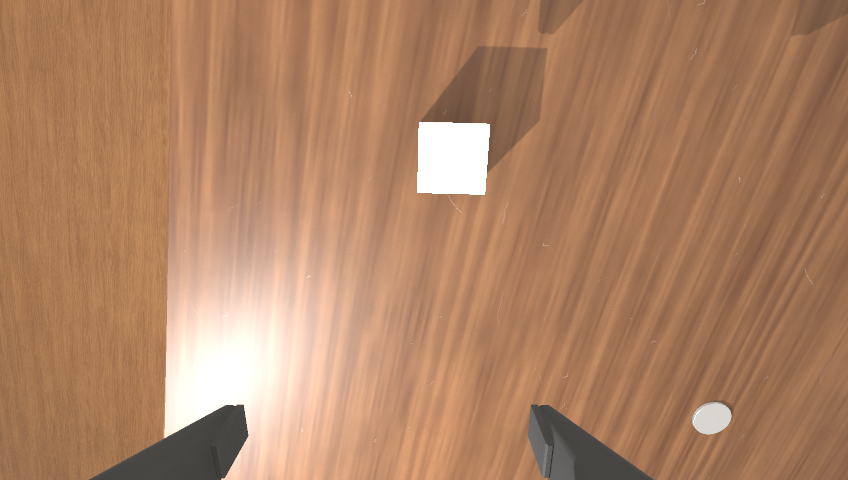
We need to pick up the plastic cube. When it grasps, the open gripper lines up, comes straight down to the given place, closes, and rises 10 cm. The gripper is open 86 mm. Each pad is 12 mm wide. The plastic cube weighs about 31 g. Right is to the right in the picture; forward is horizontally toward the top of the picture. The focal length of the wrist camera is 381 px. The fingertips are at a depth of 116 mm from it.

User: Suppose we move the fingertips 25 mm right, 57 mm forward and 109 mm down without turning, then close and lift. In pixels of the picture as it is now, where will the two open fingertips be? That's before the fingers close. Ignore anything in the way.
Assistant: [368, 181] and [528, 182]

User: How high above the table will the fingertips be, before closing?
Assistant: 8 mm

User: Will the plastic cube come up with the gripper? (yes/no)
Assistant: yes

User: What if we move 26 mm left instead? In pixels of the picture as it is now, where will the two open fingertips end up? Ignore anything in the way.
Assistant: [160, 420] and [443, 420]

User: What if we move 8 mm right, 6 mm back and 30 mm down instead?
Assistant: [303, 374] and [527, 374]

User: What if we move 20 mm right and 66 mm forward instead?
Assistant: [289, 204] and [625, 205]

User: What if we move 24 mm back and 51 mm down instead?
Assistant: [303, 380] and [494, 381]

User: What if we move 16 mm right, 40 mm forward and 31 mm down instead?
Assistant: [314, 261] and [557, 261]

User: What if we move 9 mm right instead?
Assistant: [275, 419] and [557, 419]

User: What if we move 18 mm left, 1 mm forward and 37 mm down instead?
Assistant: [242, 348] and [459, 348]
